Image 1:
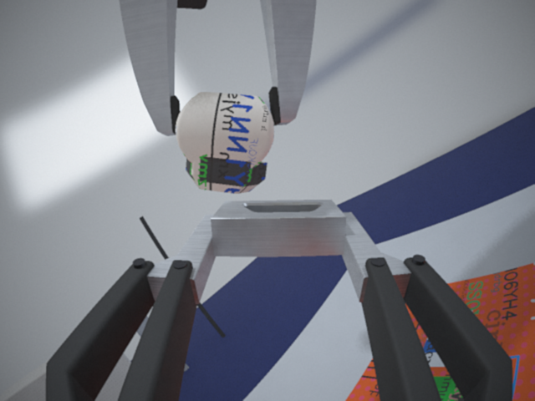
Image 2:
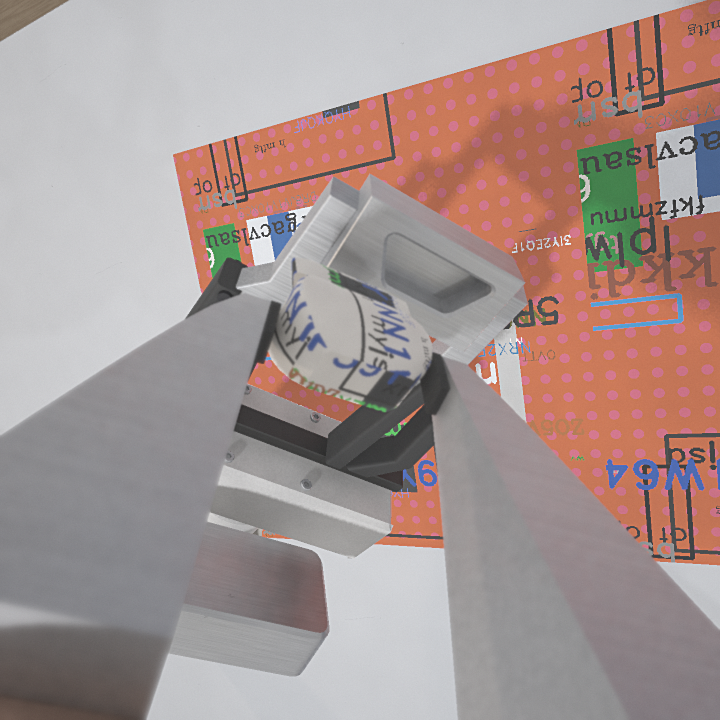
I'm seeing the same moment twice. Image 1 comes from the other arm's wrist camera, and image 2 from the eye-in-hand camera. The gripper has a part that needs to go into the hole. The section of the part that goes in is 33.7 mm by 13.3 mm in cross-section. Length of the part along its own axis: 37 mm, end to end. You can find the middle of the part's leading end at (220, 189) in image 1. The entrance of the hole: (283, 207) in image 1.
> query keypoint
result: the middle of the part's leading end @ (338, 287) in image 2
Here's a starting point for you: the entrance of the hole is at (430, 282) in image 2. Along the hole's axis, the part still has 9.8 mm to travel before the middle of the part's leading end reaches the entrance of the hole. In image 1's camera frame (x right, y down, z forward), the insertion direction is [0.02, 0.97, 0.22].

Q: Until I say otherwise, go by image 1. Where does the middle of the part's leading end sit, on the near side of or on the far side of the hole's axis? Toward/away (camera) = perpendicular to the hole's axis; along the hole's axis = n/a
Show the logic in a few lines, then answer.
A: Image 1: leading end at (220, 189), hole at (283, 207)
Image 2: leading end at (338, 287), hole at (430, 282)
Let g be the gap along the axis, d the offset away from image 1's camera, and s the offset to the right in image 1
s ≈ -25.4 mm
In image 1 it looks 7.0 mm out along the axis: 0.97 g + 0.25 d + 0.03 s = 7.0
In image 2 it looks -4.5 mm out along the axis: 0.52 g - 0.64 d + 0.56 s = -4.5
Solving: g = 9.9 mm, d = -7.2 mm
=> Near side
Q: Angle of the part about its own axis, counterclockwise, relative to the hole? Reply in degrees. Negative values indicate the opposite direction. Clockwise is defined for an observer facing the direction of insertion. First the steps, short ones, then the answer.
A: Across its leading end, its midline runs from (193, 186) to (248, 193)
Matched to the hole, that would run from (193, 186) to (248, 193)
So it's rolled about 0°
=> 0
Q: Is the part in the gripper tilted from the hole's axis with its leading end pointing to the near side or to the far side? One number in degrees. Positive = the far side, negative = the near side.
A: 0
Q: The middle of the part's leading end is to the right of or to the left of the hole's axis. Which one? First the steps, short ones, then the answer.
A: Leading end at (220, 189), hole at (283, 207)
Gap along the axis ≈ 9.8 mm
Pushed straight in, it lands at (222, 213)
Its miss has a component of 61.4 px left
Scale that way ≈ 2.42 px/mm
Offset = 61.4 / 2.42 = 25.4 mm
=> Left
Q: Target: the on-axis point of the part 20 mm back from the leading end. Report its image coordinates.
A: (225, 138)
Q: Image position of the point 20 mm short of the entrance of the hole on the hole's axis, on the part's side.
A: (282, 160)
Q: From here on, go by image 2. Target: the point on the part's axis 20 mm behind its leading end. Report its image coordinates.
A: (349, 334)
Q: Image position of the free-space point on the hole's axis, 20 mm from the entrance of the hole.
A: (439, 322)
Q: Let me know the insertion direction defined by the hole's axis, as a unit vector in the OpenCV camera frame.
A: [-0.01, -0.61, 0.79]
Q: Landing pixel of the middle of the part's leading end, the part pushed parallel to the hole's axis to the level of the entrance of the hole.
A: (339, 269)
